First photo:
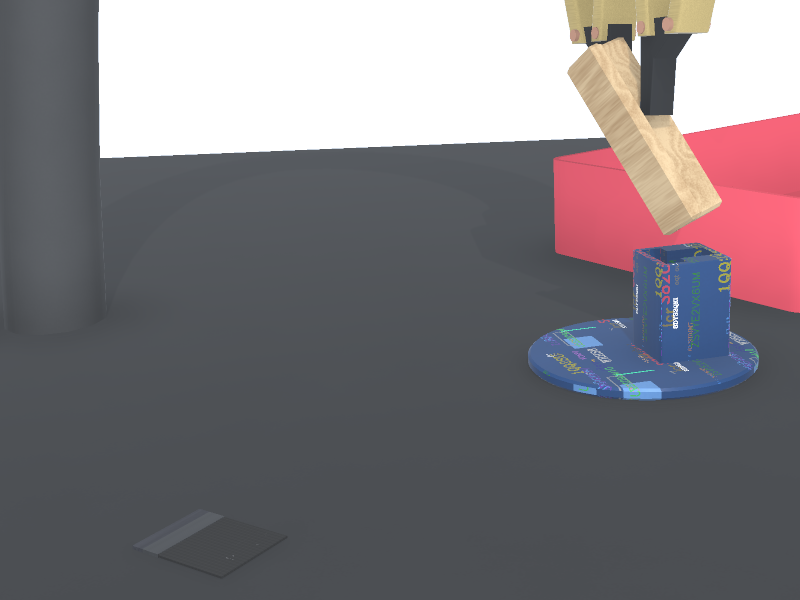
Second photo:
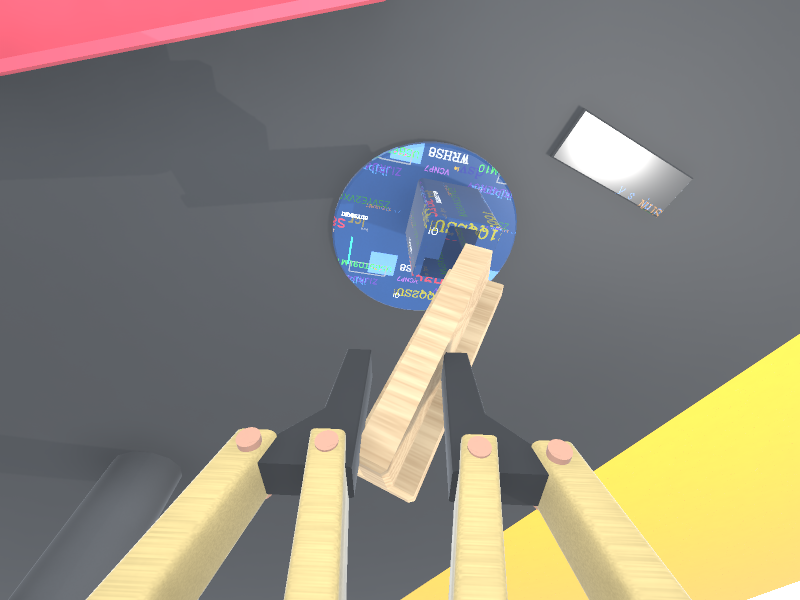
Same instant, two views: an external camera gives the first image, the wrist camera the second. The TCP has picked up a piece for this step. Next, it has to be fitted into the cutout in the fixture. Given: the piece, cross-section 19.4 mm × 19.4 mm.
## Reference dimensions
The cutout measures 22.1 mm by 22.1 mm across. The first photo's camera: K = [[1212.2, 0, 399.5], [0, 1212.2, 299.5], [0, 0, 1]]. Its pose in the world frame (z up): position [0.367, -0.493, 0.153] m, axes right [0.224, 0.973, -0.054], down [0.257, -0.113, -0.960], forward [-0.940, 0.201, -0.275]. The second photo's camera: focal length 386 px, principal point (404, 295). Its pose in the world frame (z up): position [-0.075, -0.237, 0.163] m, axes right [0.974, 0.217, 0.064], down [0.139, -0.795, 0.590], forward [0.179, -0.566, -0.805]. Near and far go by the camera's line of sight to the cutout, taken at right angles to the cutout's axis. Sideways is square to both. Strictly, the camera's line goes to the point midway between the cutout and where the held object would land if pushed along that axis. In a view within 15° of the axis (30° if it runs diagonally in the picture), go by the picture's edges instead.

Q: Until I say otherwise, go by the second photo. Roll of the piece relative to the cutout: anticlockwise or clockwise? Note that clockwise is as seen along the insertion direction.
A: Anticlockwise
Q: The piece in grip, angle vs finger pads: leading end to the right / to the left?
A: Right
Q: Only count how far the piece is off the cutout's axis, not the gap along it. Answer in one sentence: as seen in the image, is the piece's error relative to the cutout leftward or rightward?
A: Its error is rightward.
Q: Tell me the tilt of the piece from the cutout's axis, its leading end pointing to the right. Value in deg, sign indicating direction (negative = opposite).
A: +34
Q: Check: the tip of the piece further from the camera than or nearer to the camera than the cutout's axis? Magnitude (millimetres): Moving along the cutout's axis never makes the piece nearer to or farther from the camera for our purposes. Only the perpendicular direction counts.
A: Nearer, 2 mm
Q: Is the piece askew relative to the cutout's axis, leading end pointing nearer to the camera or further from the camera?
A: Nearer
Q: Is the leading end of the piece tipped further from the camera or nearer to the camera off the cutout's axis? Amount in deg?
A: Nearer, 4°
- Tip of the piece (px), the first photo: (698, 218)
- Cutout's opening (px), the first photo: (681, 253)
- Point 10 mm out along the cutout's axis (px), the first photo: (681, 227)
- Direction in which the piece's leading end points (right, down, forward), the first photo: [0.49, 0.86, -0.10]
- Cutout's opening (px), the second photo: (455, 255)
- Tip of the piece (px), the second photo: (478, 265)
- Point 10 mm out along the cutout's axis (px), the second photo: (460, 269)
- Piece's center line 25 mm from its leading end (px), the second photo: (449, 322)
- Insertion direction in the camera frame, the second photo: [-0.06, -0.59, 0.80]
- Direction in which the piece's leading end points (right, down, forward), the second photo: [0.44, -0.72, 0.54]
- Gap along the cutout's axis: 14 mm
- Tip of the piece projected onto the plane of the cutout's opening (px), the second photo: (469, 245)
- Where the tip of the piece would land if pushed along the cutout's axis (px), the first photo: (697, 254)
